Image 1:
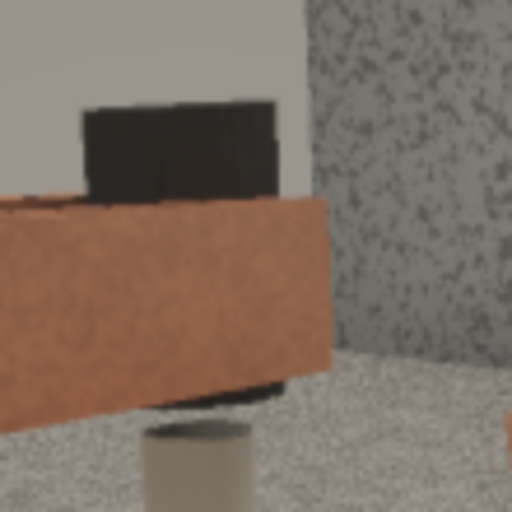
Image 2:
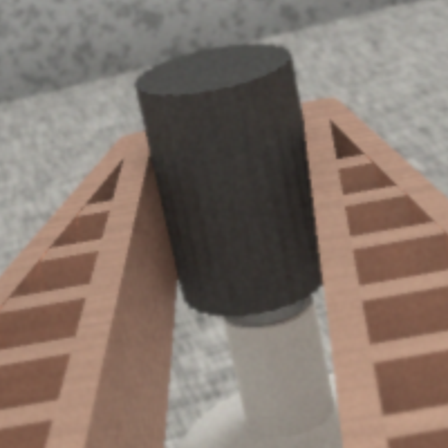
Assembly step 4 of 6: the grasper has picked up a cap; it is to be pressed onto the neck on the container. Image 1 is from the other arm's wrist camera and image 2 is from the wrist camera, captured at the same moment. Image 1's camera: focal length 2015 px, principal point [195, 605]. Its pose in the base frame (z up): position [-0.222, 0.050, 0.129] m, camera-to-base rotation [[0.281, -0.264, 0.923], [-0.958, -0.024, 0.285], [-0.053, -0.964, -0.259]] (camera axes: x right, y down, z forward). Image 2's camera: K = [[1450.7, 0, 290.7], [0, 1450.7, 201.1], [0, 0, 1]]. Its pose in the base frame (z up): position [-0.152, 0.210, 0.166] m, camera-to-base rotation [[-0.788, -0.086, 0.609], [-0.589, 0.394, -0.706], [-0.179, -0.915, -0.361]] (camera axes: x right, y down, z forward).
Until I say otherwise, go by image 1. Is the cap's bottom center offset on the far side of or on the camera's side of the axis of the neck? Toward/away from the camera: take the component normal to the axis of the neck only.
far side
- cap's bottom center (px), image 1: [192, 394]
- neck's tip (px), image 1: [196, 429]
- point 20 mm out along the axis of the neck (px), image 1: [184, 202]
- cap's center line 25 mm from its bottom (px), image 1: [178, 106]
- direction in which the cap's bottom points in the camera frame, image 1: [0.05, 0.96, 0.26]
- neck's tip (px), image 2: [267, 305]
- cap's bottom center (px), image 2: [256, 282]
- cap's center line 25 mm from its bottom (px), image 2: [213, 69]
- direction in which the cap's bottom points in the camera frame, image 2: [0.18, 0.92, 0.36]
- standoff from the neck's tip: 3.1 mm
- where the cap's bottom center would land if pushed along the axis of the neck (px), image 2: [262, 306]
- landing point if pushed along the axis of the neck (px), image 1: [194, 428]
